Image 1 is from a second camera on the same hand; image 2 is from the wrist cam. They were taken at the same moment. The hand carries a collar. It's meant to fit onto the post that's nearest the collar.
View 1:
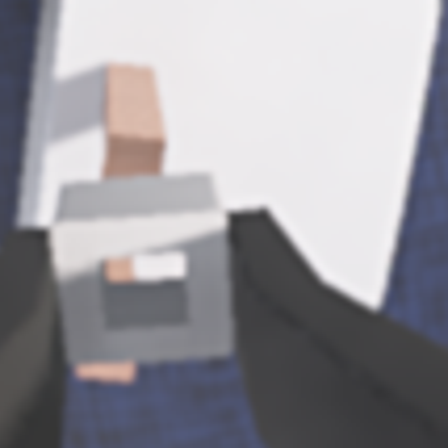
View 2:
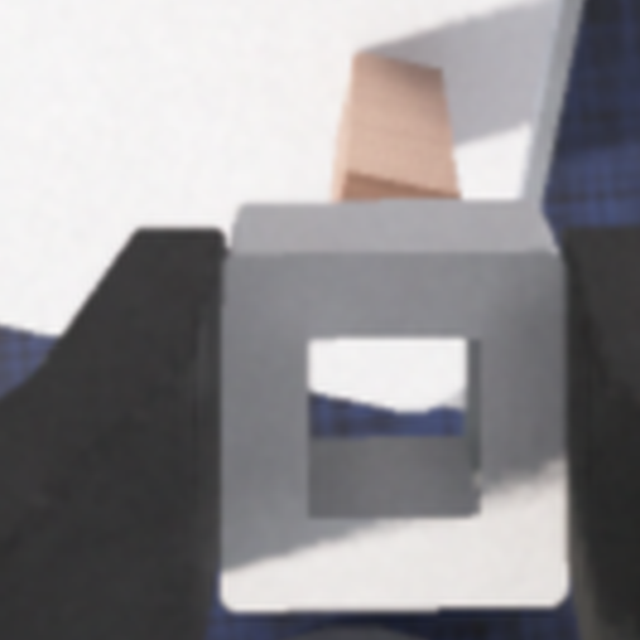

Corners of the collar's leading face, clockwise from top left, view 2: (233, 200), (540, 197), (542, 514), (232, 519)
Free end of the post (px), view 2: (391, 241)
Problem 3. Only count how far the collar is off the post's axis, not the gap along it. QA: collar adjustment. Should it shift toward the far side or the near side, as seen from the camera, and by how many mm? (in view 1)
Near side, 1.0 mm
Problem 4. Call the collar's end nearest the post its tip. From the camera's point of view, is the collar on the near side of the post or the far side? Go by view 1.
The far side.
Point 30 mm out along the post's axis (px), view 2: (394, 396)
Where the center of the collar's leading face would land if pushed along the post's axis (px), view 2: (386, 227)
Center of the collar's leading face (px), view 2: (387, 357)
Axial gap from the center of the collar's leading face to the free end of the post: 26.5 mm
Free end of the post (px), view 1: (134, 164)
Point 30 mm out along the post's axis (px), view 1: (140, 250)
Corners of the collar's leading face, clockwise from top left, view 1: (58, 181), (216, 169), (224, 303), (74, 314)
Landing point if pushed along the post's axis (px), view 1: (137, 170)
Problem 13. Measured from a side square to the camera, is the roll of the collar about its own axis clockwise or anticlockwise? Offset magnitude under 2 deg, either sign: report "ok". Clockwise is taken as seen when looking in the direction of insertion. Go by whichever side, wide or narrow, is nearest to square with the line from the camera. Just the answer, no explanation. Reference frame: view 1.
Anticlockwise
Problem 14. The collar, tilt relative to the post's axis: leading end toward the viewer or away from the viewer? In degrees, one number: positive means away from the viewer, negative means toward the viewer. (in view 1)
-2
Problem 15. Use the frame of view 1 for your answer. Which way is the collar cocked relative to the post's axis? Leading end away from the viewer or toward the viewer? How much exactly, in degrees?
2 deg toward
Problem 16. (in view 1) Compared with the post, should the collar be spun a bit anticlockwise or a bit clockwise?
clockwise
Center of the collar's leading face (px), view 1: (143, 245)
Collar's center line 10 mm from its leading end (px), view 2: (393, 416)
